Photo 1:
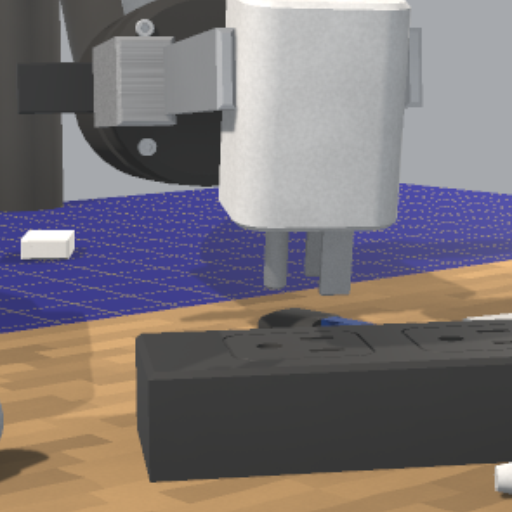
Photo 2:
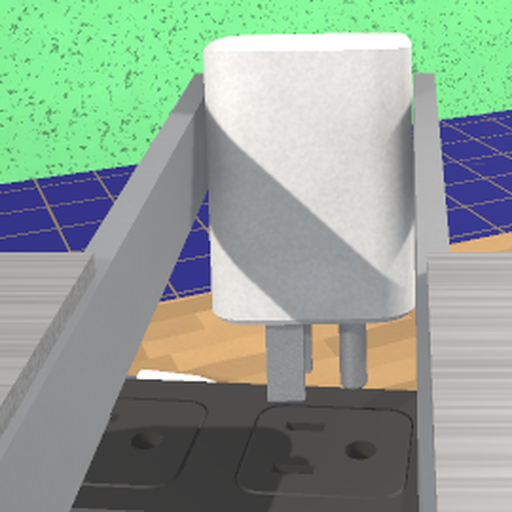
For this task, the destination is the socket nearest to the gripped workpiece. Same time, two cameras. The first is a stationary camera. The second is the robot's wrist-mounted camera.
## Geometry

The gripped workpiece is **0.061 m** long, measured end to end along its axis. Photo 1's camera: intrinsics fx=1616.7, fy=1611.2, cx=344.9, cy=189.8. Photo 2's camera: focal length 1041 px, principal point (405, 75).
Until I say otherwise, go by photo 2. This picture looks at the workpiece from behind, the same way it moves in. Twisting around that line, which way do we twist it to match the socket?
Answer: Clockwise.

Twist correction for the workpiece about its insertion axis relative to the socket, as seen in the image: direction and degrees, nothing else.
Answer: clockwise 4°

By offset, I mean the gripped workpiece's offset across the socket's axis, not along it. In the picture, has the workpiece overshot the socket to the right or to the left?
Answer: It has overshot to the left.

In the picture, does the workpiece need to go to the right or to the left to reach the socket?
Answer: It needs to go to the right.

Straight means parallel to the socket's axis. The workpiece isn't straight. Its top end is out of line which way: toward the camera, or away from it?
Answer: away

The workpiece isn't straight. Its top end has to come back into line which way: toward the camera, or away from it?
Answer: toward

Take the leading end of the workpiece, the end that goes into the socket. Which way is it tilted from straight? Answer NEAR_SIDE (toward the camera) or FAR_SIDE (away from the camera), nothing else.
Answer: NEAR_SIDE
